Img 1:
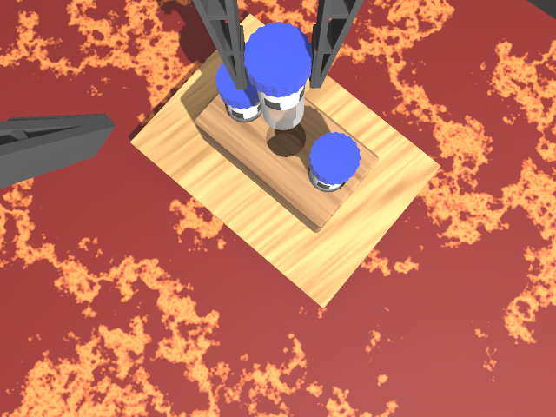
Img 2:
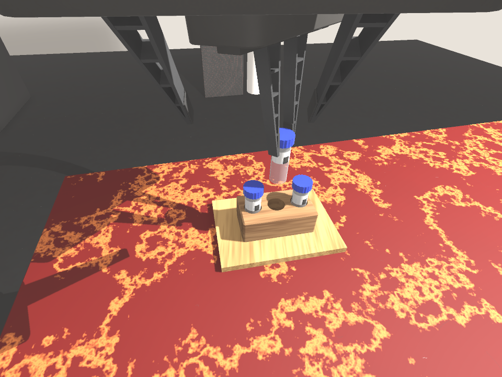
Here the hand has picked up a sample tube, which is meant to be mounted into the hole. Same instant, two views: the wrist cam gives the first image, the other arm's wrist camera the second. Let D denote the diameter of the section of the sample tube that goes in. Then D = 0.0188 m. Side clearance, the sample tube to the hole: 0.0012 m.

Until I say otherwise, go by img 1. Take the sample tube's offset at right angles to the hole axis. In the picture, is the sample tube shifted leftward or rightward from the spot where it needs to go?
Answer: It's shifted leftward.

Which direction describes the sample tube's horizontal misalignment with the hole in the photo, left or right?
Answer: Left

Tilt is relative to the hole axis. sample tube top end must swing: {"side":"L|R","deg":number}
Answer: {"side":"R","deg":2}

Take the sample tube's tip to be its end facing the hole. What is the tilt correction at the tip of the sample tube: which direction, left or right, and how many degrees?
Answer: Left, 2°

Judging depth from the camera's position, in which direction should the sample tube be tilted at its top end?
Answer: Away from the camera's position
